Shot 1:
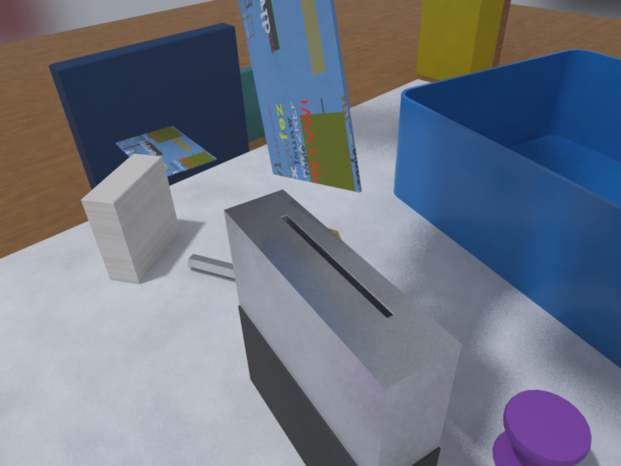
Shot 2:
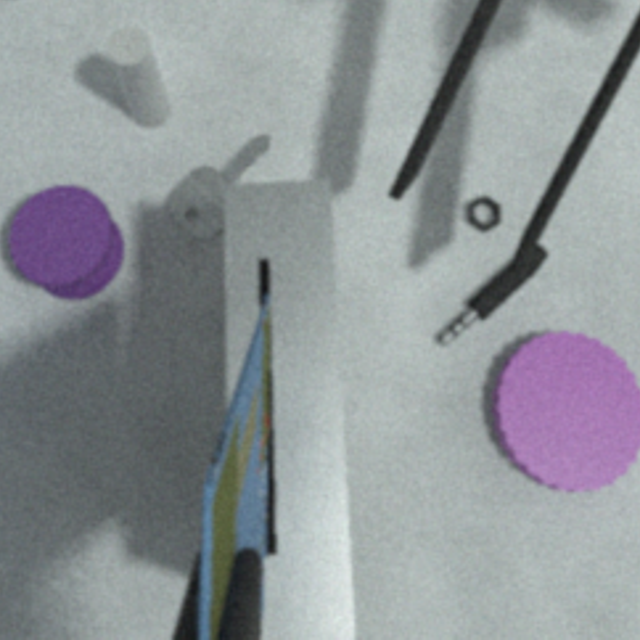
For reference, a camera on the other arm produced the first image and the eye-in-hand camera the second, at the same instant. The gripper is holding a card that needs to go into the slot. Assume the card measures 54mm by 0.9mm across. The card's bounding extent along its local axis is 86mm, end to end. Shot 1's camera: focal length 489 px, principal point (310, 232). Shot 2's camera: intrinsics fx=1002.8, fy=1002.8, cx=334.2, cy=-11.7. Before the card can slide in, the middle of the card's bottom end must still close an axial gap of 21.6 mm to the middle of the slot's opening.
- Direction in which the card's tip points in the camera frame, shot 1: [0.17, 0.94, 0.28]
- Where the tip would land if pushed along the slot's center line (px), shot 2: (267, 452)
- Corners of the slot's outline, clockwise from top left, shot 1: (281, 217), (287, 215), (393, 313), (386, 316)
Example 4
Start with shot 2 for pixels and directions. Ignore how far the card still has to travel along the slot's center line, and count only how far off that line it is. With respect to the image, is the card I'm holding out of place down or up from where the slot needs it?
down
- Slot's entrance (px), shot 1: (330, 259)
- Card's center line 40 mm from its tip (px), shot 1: (283, 32)
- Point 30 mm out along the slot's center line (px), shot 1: (329, 170)
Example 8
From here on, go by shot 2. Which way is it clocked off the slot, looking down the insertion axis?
Clockwise
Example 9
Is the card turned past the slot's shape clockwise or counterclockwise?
clockwise
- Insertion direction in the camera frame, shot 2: [-0.04, 0.44, 0.90]
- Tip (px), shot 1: (310, 181)
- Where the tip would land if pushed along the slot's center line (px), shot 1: (312, 242)
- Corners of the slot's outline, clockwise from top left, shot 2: (258, 260), (269, 260), (276, 552), (264, 553)
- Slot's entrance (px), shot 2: (267, 397)
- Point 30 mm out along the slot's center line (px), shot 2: (263, 385)
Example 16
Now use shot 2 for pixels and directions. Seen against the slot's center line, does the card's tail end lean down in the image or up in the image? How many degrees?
Down, 21.0°
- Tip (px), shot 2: (264, 449)
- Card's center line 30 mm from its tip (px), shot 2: (250, 523)
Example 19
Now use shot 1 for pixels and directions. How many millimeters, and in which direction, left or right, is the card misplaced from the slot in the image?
5.3 mm, left
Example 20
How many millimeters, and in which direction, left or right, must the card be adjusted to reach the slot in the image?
5.3 mm, right
